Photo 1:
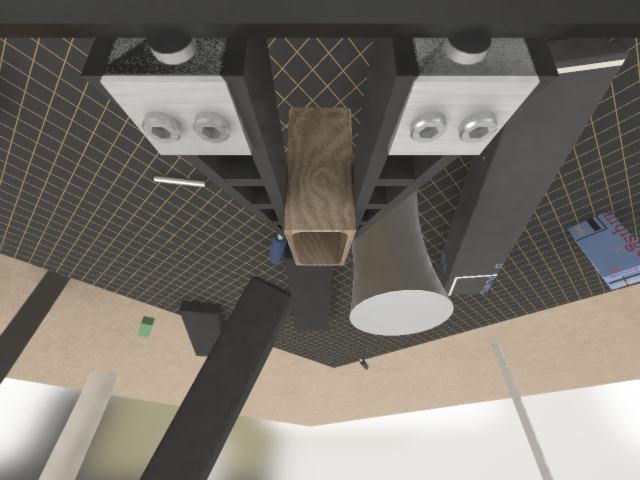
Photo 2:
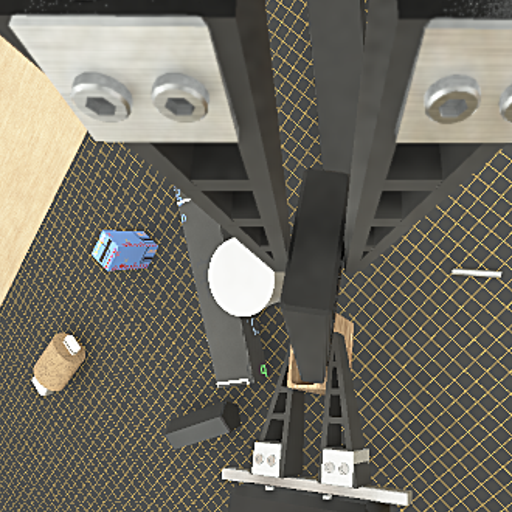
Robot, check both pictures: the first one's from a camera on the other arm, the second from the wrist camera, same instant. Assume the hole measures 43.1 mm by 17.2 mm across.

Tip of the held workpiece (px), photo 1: (278,289)
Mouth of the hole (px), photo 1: (320,251)
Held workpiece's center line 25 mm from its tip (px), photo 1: (241,361)
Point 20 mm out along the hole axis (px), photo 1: (320,308)
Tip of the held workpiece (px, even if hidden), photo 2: (317,345)
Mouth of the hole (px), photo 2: (306,345)
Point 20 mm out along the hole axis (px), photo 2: (289,338)
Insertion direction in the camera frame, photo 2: [0.42, 0.32, 0.85]
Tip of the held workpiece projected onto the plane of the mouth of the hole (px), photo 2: (328,350)
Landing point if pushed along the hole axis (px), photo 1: (280,249)
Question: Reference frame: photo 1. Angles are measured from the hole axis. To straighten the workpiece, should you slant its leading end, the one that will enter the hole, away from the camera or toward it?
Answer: away
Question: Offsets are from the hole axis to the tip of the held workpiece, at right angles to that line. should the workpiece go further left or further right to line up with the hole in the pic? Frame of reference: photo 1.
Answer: further right
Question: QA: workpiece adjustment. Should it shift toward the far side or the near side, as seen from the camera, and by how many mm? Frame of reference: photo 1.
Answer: Far side, 2 mm
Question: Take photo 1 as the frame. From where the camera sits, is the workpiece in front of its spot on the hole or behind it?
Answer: in front
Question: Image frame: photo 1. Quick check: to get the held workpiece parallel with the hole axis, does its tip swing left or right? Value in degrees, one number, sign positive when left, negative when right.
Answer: 26
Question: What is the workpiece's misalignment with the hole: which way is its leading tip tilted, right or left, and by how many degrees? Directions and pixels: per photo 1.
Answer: Right, 26 degrees
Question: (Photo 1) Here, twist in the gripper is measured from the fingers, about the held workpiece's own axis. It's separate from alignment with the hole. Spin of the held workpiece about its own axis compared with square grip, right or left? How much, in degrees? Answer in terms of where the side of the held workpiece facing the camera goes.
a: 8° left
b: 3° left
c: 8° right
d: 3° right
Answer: c
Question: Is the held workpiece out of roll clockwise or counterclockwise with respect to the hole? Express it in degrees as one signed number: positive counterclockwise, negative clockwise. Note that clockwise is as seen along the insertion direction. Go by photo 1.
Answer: -3
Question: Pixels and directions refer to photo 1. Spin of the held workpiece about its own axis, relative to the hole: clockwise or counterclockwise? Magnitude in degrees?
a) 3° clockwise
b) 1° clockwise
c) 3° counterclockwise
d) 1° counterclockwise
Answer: a
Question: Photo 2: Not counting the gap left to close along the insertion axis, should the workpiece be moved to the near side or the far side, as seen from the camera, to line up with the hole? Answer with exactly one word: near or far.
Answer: far
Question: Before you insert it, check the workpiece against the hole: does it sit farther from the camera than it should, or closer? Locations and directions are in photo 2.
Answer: Closer
